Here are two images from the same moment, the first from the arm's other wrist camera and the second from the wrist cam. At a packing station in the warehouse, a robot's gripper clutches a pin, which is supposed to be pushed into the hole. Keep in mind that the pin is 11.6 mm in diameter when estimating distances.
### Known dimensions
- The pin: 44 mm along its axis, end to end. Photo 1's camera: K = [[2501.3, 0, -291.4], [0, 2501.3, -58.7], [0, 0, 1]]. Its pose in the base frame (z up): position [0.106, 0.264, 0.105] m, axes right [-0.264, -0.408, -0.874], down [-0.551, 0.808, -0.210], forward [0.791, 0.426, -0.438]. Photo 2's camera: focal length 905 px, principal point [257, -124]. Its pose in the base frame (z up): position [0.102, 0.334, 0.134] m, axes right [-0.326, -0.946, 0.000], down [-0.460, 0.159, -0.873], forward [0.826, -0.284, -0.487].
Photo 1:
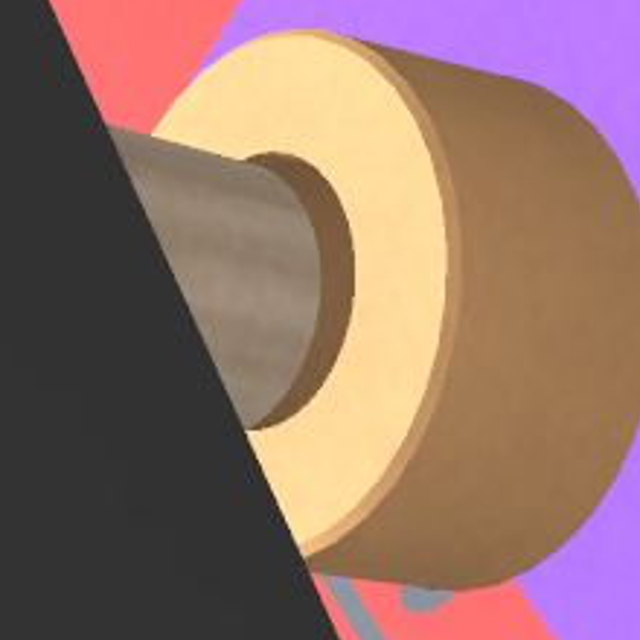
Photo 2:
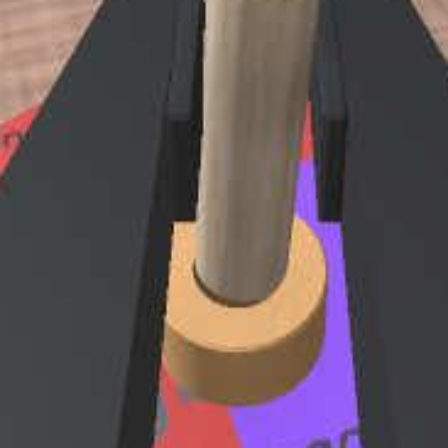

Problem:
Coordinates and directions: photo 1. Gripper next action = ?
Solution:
Swing the pin's back end 2.1° down in the image and 2.9° away from the camera, pivoting on its leading end. Shift the pin 0.7 mm up in the image and 1.0 mm away from the camera. Then guide it straight in.
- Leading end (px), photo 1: [218, 299]
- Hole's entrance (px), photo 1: [257, 289]
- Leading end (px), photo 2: [241, 259]
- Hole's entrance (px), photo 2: [239, 266]
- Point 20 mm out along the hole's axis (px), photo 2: [237, 150]
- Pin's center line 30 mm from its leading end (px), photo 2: [256, 73]
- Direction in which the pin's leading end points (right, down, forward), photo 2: [-0.06, 0.87, 0.49]
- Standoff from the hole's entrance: 2.7 mm
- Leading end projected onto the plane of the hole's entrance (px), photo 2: [241, 273]
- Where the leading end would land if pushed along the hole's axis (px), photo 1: [269, 309]
